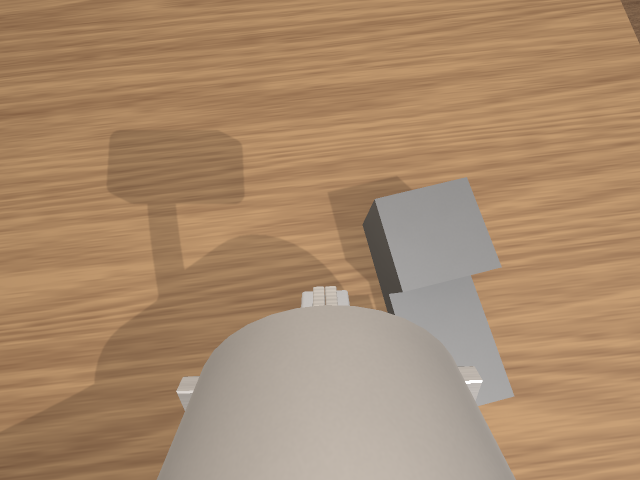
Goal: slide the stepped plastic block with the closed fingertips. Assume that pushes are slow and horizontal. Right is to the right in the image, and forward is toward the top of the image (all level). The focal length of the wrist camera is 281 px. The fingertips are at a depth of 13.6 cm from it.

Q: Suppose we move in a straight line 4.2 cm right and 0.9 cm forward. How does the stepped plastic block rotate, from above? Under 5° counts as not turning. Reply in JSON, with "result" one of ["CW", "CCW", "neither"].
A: {"result": "neither"}

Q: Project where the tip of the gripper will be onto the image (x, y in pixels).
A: (410, 279)

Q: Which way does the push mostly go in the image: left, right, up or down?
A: right
